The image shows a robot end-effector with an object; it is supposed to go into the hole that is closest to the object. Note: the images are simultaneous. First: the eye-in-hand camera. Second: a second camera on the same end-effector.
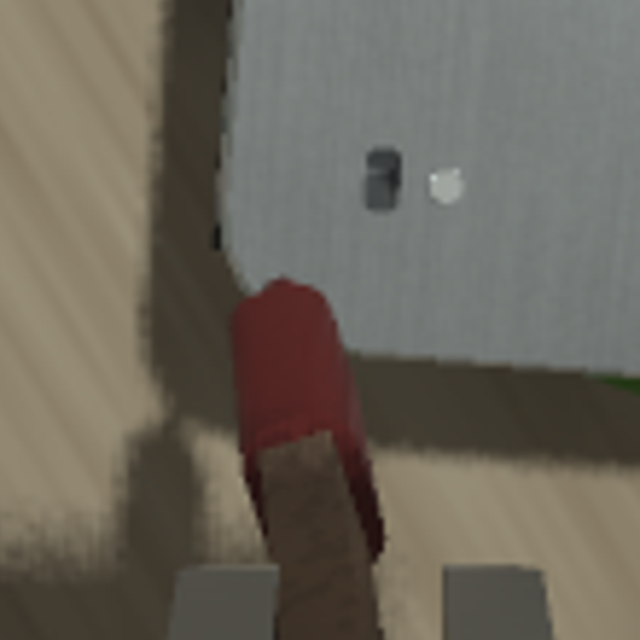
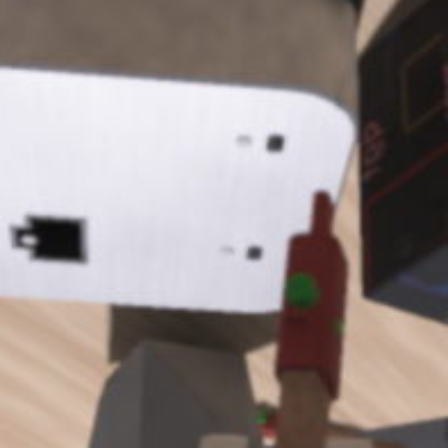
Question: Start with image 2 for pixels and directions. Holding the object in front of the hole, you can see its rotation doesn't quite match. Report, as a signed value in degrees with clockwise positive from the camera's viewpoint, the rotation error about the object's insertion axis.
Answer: -21 degrees
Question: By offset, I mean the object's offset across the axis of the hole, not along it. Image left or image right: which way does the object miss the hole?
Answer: Image right
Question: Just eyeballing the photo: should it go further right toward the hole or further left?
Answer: It should go further left.
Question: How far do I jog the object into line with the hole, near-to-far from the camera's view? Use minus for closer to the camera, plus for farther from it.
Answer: +4.0 mm
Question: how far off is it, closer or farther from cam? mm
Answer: closer, 4.0 mm
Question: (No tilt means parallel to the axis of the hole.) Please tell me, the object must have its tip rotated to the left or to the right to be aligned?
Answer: To the left.
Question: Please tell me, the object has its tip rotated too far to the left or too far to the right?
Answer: Too far to the right.
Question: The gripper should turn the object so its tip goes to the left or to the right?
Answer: So the tip goes to the left.
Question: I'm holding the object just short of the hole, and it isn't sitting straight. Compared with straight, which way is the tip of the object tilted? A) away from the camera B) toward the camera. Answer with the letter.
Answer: A
